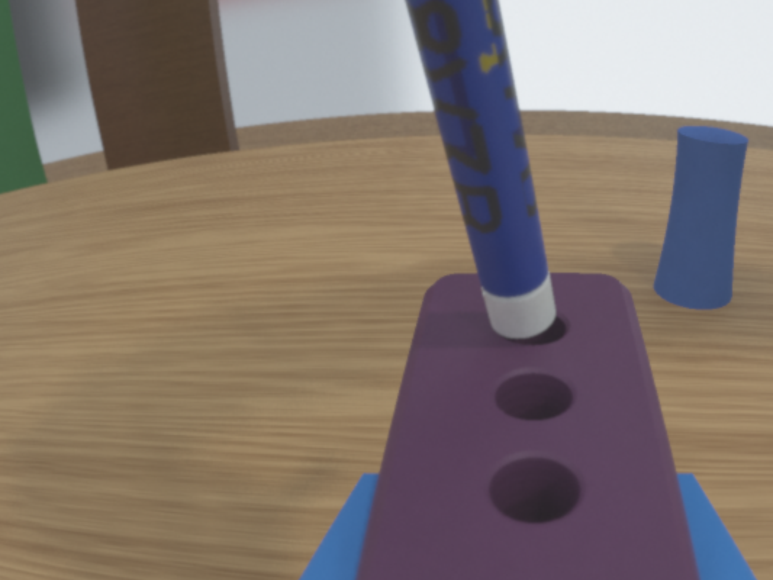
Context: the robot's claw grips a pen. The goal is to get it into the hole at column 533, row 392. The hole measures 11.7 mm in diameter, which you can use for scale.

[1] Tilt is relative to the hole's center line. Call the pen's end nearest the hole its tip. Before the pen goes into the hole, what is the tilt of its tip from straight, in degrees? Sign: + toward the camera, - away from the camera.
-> -12°

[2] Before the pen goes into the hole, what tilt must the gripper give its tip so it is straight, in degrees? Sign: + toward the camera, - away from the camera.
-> +12°

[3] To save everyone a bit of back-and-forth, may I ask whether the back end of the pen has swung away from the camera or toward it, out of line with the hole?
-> Toward

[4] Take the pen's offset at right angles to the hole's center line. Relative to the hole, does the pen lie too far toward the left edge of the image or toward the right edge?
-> It lies too far toward the left edge.

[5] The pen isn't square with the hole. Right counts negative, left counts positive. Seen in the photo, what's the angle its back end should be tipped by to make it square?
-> -9°

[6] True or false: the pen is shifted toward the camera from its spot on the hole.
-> False

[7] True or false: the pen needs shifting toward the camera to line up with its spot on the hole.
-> True
